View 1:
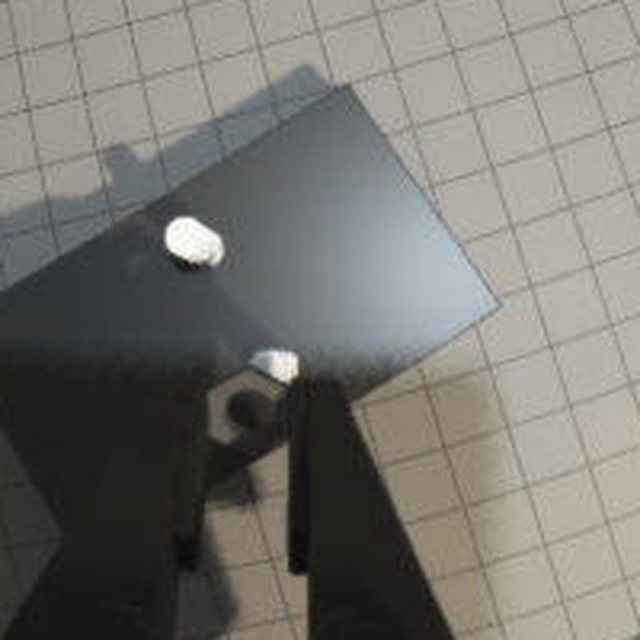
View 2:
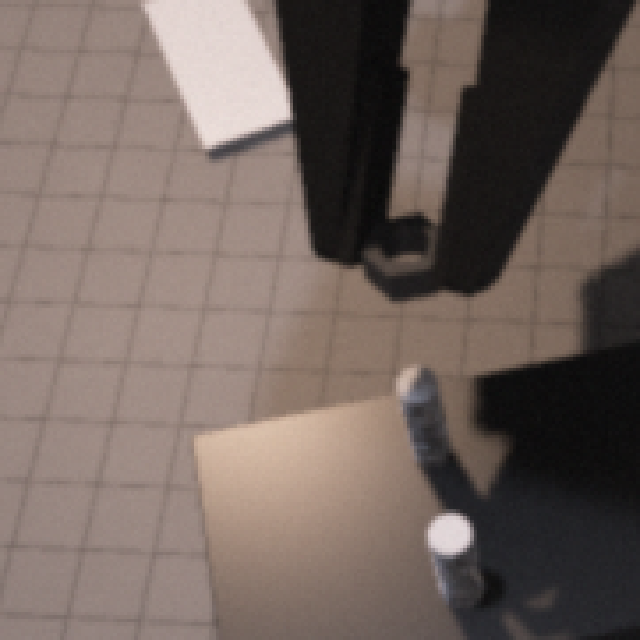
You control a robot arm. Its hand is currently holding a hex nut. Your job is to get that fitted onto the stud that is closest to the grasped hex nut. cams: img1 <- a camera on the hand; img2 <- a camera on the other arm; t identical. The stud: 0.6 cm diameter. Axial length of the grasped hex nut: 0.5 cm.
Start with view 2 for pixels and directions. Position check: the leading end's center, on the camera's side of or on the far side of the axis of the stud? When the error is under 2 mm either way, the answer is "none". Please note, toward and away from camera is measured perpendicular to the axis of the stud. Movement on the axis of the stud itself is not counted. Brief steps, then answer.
Leading end at [409, 272], stud at [416, 383]
Gap along the axis ≈ 20.8 mm
Pushed straight on, it lands at [427, 358]
Its miss has a component of 22.5 px away from the camera
Scale that way ≈ 6.22 px/mm
Offset = 22.5 / 6.22 = 3.6 mm
So: far side
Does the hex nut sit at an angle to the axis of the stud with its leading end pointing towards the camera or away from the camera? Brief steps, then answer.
If it were straight, the hex nut would be seen about 35° from end-on
It's seen about 43° from end-on
Its tail end leans 43 - 35 = 8° away from the camera, so its leading end points towards the camera
So: towards
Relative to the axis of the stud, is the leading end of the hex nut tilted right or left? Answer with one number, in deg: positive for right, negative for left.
-2
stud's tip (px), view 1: [267, 369]
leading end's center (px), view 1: [251, 405]
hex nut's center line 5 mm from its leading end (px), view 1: [249, 413]
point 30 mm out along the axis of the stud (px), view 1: [242, 374]
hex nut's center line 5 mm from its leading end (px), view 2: [404, 244]
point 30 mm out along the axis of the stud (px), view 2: [387, 255]
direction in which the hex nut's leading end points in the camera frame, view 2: [0.01, 0.55, 0.83]
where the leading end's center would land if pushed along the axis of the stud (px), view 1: [268, 398]
